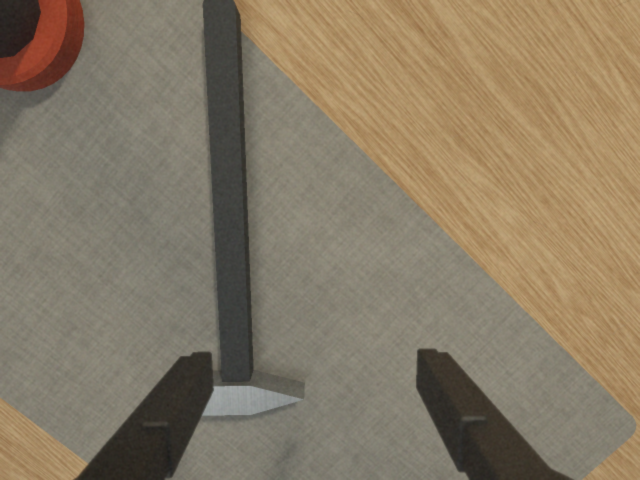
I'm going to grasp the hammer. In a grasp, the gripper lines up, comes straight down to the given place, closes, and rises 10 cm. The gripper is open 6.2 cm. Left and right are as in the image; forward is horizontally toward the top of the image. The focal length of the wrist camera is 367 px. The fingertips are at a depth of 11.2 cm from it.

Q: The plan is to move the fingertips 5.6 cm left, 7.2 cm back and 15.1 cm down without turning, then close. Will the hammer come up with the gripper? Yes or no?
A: Yes

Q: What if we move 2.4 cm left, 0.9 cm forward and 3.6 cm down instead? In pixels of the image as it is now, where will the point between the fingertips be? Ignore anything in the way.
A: [254, 304]

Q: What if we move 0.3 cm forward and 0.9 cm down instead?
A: [314, 348]
